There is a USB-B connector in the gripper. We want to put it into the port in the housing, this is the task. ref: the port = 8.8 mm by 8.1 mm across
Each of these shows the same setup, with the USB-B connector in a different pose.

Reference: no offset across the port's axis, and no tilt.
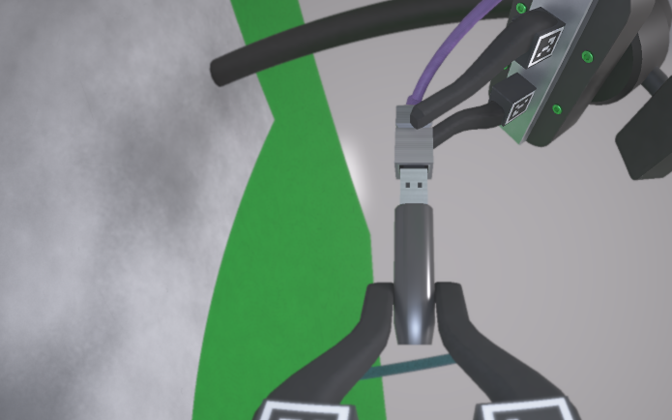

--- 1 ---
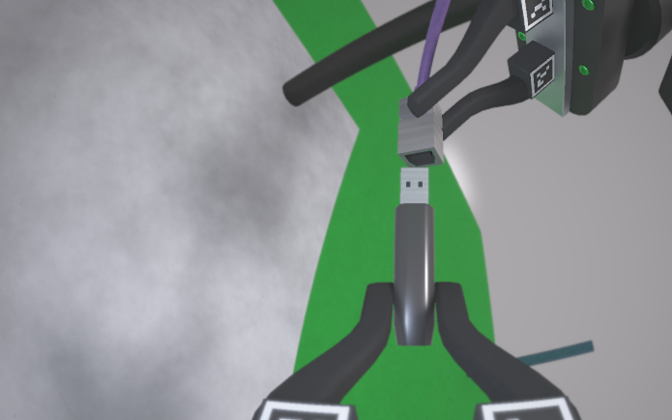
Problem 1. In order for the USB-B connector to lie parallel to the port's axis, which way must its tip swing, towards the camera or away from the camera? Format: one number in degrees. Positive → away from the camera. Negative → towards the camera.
1

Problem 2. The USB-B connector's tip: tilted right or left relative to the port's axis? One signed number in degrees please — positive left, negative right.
0

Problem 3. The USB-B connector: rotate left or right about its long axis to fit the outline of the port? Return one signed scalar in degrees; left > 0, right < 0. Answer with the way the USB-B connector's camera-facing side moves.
19
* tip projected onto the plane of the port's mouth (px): (414,157)

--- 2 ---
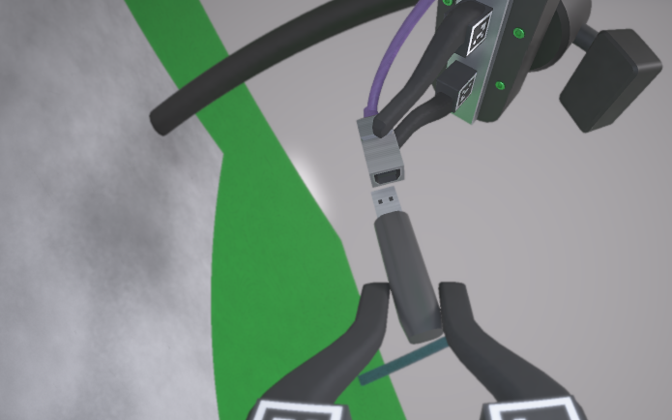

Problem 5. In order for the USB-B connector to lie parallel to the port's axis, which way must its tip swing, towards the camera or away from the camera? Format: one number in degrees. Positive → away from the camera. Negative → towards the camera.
-20

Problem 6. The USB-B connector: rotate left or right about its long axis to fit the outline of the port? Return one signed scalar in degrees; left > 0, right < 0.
0
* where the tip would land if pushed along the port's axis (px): (380,182)

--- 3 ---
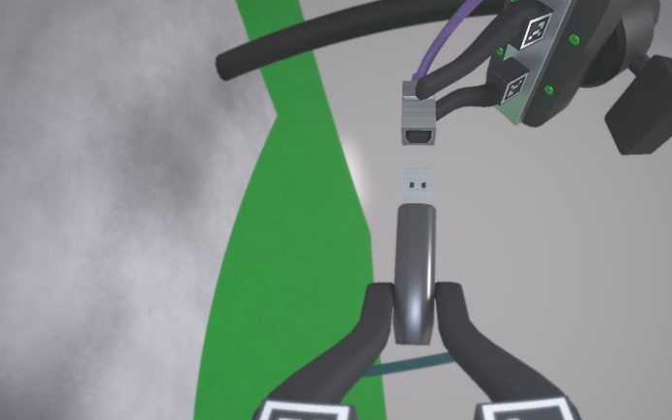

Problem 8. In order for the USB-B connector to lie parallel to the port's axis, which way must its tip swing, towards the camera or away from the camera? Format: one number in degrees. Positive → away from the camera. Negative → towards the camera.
0

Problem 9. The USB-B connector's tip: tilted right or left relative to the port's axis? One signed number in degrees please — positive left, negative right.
-2

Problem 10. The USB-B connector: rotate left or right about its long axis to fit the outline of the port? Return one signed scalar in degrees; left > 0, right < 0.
0
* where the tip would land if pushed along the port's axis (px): (418,127)

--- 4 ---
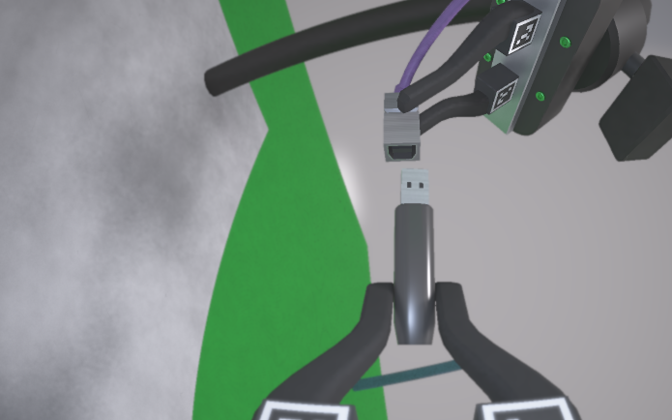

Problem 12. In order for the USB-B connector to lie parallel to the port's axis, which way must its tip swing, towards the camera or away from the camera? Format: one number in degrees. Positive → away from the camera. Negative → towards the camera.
2

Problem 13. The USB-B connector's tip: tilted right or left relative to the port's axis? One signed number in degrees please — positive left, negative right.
-2

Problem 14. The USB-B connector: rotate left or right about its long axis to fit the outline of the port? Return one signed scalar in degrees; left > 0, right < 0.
6
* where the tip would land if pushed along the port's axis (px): (413,149)

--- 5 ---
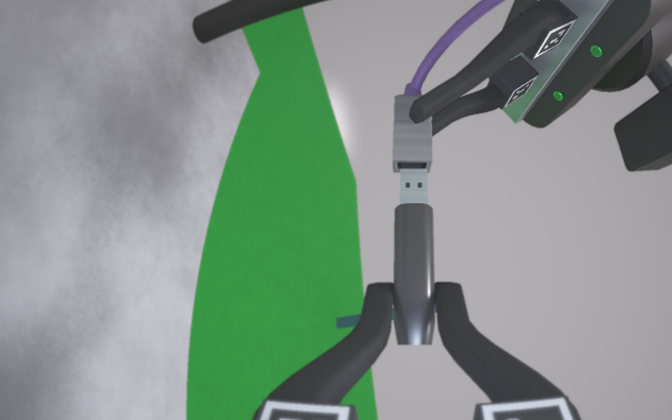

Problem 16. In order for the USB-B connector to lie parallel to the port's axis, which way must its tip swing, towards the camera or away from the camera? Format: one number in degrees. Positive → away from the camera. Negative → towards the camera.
-9

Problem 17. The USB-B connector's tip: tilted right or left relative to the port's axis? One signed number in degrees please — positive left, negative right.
0

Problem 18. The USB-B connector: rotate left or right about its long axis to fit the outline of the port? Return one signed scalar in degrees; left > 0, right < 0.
-3
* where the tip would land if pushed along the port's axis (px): (413,168)

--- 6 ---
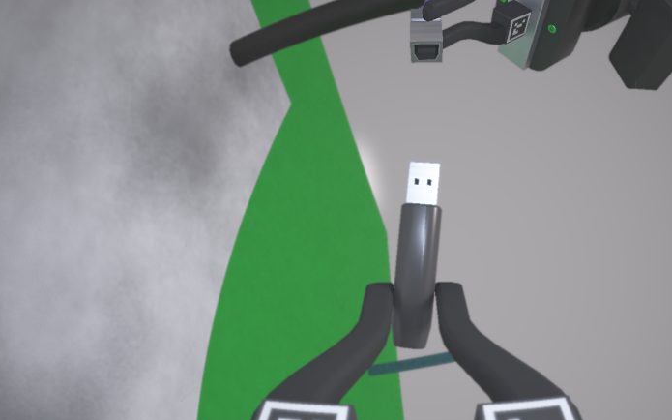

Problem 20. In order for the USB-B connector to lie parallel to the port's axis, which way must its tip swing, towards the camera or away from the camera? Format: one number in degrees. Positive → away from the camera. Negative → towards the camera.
14

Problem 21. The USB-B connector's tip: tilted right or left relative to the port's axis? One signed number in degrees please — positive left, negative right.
-6

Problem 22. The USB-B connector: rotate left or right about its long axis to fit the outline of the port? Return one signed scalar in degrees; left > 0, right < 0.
-3
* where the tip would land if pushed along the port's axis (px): (424,49)

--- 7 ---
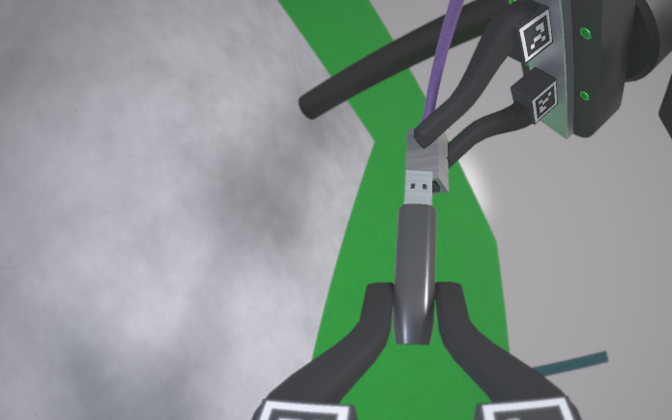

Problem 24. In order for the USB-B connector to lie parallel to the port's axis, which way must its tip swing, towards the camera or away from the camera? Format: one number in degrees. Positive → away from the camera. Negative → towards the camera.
-2

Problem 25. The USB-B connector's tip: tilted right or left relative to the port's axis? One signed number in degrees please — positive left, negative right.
-1

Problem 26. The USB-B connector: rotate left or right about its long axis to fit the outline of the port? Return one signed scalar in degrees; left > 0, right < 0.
24
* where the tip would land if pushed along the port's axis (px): (419,175)
